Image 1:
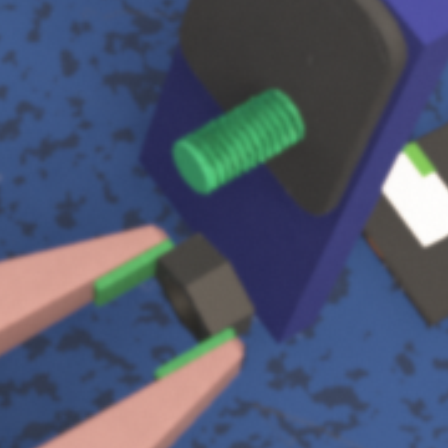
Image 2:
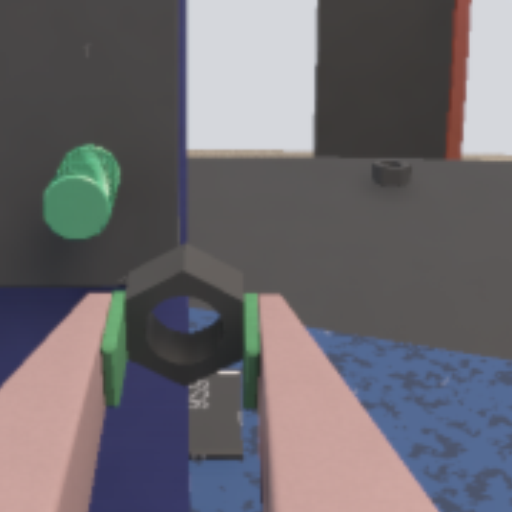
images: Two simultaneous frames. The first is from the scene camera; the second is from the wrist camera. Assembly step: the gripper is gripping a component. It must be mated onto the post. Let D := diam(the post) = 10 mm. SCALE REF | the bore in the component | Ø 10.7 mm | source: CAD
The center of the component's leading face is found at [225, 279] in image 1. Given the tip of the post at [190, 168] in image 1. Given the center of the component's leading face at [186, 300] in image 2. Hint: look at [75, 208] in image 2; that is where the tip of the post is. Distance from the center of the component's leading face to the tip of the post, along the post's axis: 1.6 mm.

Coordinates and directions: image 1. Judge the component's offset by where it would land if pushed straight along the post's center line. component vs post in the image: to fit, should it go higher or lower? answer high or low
high
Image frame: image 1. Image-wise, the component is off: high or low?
Low
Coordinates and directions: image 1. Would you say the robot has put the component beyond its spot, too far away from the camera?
Yes
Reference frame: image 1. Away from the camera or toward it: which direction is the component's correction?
Toward the camera.
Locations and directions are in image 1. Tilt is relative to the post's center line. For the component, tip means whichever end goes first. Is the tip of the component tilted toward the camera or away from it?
toward
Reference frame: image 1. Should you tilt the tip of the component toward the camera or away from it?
away
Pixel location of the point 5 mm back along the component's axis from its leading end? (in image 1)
[200, 294]
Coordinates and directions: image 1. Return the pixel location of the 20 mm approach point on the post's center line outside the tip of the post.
[91, 225]
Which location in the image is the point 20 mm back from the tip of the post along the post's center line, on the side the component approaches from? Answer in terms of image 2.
[56, 256]
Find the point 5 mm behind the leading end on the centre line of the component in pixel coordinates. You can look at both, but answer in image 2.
[185, 317]
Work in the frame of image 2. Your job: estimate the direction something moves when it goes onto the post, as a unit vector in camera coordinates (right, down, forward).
[-0.02, -0.37, 0.93]
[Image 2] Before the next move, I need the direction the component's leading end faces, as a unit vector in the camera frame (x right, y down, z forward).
[0.01, -0.49, 0.87]
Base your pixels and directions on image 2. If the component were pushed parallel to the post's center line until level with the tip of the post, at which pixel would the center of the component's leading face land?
[186, 295]
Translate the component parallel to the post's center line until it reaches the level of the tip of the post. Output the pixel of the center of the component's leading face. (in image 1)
[233, 275]
